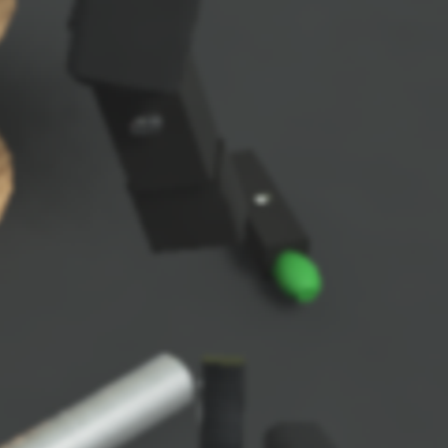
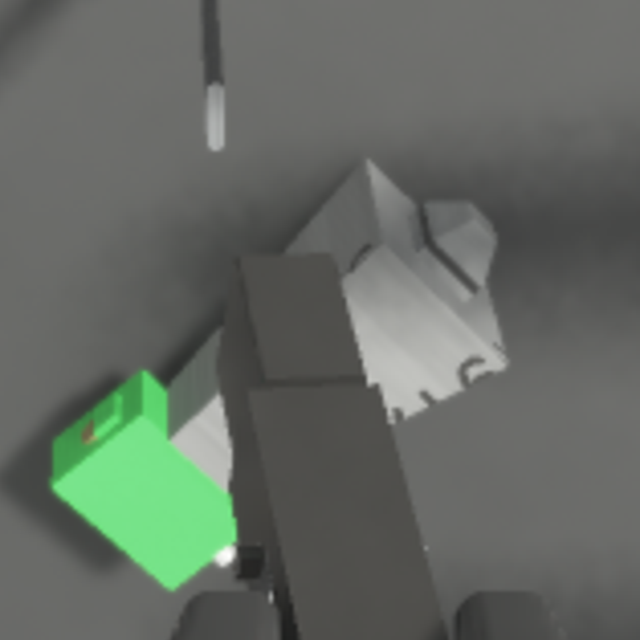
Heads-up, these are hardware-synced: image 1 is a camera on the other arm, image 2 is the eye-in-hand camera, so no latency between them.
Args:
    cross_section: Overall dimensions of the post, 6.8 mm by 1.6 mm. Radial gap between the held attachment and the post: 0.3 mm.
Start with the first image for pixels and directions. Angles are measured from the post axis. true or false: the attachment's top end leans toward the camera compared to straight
true
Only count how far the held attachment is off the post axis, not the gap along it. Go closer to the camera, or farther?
Farther.
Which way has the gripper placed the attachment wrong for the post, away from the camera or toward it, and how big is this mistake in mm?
Toward the camera, 4 mm.
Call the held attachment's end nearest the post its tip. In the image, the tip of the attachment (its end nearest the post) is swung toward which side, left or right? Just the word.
right
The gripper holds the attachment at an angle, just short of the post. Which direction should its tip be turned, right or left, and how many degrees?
Left, 15.4 degrees
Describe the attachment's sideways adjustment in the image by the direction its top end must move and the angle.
Right, 15.4°
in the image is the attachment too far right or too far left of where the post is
too far left
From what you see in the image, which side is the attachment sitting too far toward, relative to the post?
The left
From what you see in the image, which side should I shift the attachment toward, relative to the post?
The right
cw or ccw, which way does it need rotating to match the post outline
ccw
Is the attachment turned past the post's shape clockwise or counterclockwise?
clockwise
